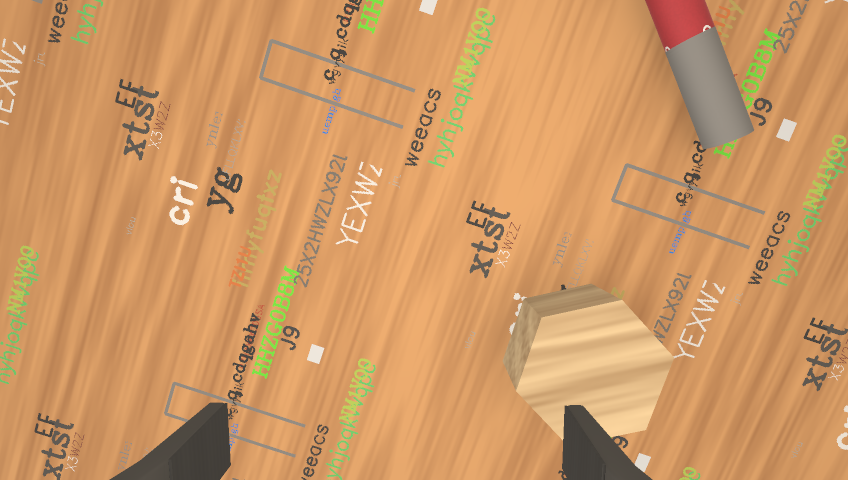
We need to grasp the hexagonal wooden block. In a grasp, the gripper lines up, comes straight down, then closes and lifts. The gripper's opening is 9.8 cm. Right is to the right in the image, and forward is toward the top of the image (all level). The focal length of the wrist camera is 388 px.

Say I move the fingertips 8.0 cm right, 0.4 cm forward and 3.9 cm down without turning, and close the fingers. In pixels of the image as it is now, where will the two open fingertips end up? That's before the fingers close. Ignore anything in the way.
(483, 366) and (737, 367)

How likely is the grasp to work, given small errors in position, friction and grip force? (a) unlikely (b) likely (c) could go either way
b

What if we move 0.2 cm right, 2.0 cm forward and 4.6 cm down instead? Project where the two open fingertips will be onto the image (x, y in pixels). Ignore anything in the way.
(290, 320) and (531, 321)

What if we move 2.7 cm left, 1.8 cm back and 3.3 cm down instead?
(205, 426) and (460, 428)

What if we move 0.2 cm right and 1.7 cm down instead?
(260, 403) and (551, 406)

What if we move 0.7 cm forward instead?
(228, 413) and (564, 415)
